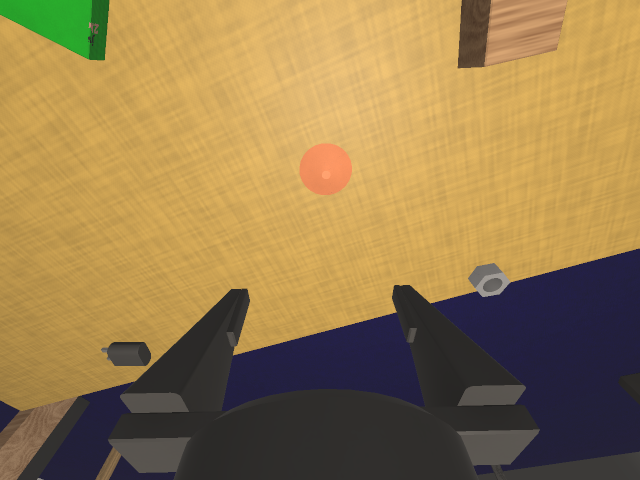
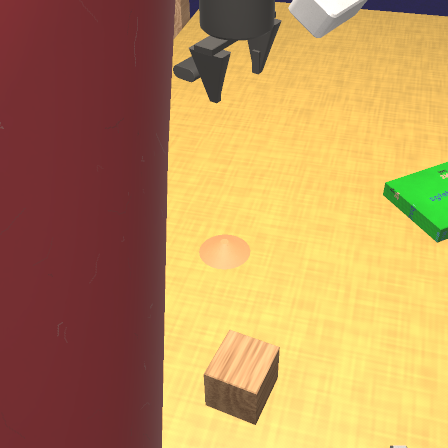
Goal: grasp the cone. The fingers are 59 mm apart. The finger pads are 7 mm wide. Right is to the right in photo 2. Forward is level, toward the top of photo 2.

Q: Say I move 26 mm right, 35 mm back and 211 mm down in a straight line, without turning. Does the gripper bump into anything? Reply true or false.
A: true
